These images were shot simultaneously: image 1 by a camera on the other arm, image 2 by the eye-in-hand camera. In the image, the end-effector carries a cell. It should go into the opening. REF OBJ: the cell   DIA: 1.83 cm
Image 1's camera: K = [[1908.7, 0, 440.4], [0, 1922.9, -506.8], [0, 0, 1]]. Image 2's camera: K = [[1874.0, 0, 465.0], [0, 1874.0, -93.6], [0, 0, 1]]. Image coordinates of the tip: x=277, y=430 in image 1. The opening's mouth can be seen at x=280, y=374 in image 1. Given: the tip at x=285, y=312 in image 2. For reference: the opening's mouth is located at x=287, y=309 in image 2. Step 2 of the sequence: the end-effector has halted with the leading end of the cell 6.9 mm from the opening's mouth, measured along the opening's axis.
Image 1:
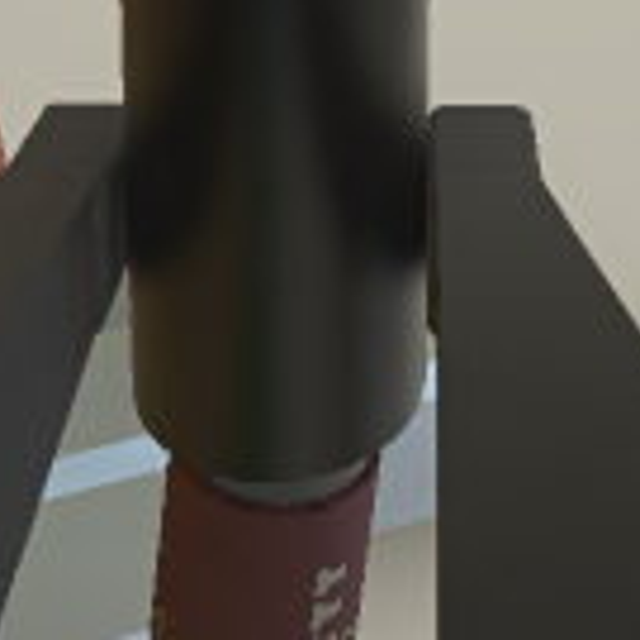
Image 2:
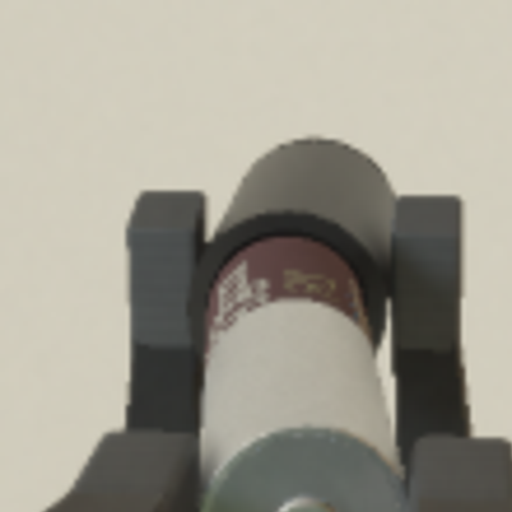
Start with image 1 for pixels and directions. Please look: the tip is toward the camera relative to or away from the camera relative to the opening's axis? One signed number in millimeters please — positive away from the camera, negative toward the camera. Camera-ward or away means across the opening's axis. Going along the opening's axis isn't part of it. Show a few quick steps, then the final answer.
Image 1: tip at x=277, y=430, opening at x=280, y=374
Image 2: tip at x=285, y=312, opening at x=287, y=309
Let g be the gap along the axis, d the offset away from image 1's camera, and s the offset to the right in image 1
s ≈ -0.3 mm
In image 1 it looks 4.3 mm out along the axis: 0.78 g - 0.62 d = 4.3
In image 2 it looks 0.3 mm out along the axis: 0.29 g - 0.94 d + 0.19 s = 0.3
Solving: g = 6.9 mm, d = 1.8 mm
Final answer: 1.8
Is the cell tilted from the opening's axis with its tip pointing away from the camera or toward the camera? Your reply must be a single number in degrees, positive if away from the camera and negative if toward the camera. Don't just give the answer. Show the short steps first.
Tip at x=277, y=430
10 mm back along its center line: x=265, y=527
If it were straight, that would be at x=278, y=528
The difference has a component of 1.0 px away from the camera
At about 8.78 px/mm, that's 1.0 / 8.78 = 0.1 mm
Its back end leans asin(0.1 / 10) = 1° that way, so its tip points toward the camera
Final answer: -1
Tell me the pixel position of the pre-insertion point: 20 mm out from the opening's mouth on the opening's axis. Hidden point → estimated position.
x=282, y=573
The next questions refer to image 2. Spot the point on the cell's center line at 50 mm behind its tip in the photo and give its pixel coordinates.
x=299, y=466
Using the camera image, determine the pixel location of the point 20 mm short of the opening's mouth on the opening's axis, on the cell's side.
x=271, y=360
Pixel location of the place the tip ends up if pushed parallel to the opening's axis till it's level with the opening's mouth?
x=290, y=295
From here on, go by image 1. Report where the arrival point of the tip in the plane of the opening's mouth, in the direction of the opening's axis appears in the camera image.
x=276, y=360
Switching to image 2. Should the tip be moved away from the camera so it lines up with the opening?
Yes
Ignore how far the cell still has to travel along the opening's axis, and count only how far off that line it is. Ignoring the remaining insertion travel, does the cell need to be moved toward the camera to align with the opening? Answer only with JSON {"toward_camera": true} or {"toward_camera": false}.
{"toward_camera": false}
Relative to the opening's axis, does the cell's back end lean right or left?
Right
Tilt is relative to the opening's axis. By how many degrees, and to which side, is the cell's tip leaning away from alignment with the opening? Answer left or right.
6 degrees, left
